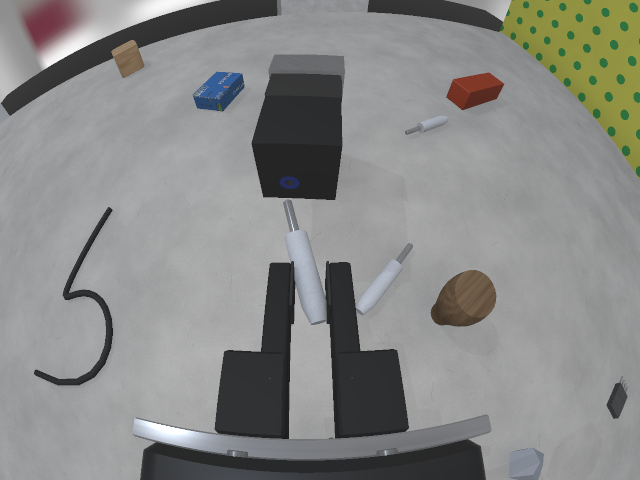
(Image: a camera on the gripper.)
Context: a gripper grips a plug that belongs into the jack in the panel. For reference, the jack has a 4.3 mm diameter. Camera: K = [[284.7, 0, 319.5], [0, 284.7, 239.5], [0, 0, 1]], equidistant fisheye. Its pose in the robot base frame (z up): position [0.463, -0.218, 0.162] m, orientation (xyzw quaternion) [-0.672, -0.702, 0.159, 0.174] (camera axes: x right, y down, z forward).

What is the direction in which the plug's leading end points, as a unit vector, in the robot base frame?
[-0.96, -0.29, 0.00]

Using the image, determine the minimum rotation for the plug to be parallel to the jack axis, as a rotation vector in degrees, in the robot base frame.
[0, 0, -17]

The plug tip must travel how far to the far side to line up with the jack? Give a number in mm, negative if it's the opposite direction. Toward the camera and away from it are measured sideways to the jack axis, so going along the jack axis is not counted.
0

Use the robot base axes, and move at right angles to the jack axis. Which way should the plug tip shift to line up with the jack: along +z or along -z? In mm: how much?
0 mm

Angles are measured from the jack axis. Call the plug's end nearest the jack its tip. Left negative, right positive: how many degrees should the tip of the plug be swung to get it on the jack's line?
17°

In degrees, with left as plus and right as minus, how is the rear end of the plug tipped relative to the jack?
-17°

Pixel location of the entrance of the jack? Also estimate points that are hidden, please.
[289, 182]

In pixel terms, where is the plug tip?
[287, 201]

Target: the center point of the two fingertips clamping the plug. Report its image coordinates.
[310, 272]

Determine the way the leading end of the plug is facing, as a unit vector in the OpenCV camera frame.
[-0.26, -0.86, 0.43]

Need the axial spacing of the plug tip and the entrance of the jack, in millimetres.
11

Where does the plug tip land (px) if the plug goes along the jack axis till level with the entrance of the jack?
[289, 182]

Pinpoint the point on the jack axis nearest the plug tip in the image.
[287, 201]
